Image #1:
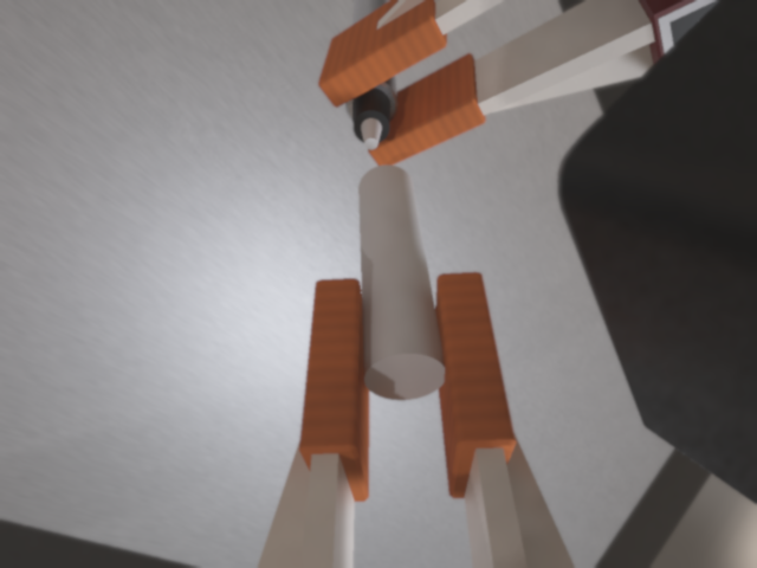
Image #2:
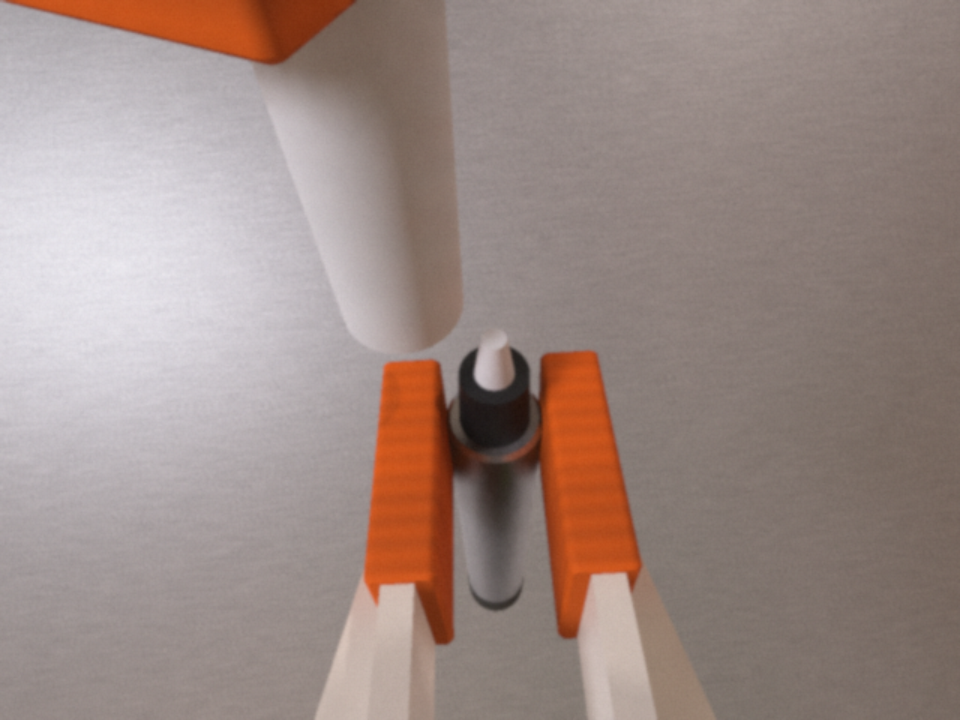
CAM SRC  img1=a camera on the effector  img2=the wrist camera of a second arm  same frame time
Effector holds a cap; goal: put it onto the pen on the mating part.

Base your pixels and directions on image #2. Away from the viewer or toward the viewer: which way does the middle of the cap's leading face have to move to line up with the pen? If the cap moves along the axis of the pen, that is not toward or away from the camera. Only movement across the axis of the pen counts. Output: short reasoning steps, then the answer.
Image #2: leading end at (403,304), pen at (494,338)
Image #1: leading end at (385,188), pen at (371,143)
Let g be the gap along the axis, d the offset away from image #2's camera, and s the offset to the right in image #2
s ≈ -8.3 mm
In image #2 it looks 3.3 mm out along the axis: 0.59 g + 0.81 d + 0.1 s = 3.3
In image #1 it looks 3.1 mm across the axis (right is positive): -0.79 d - 0.61 s = 3.1
Solving: g = 3.6 mm, d = 2.5 mm
Final answer: toward
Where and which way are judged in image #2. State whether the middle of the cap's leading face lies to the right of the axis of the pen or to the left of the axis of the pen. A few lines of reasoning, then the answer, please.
Leading end at (403,304), pen at (494,338)
Gap along the axis ≈ 3.6 mm
Pushed straight on, it lands at (408,327)
Its miss has a component of 84.3 px to the left
Scale that way ≈ 10.14 px/mm
Offset = 84.3 / 10.14 = 8.3 mm
Final answer: left
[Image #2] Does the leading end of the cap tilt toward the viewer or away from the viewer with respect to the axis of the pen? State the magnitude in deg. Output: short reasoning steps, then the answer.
If it were straight, the cap would be seen about 40° from end-on
It's seen about 37° from end-on
Its back end leans 40 - 37 = 3° toward the viewer, so its leading end points away from the viewer
Final answer: 3° away
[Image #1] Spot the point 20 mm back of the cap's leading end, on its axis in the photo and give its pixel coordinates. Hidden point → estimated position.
(392,252)
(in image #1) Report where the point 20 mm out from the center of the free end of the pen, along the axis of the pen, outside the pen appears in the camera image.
(370,206)
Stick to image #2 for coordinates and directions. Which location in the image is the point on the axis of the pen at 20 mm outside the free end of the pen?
(492,172)
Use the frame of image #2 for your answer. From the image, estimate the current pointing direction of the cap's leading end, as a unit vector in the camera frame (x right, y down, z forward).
[0.01, 0.51, 0.86]
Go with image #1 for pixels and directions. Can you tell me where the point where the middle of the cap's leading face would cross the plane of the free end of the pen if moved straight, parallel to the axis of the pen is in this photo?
(385,178)
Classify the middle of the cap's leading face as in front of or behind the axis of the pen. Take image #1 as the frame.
behind
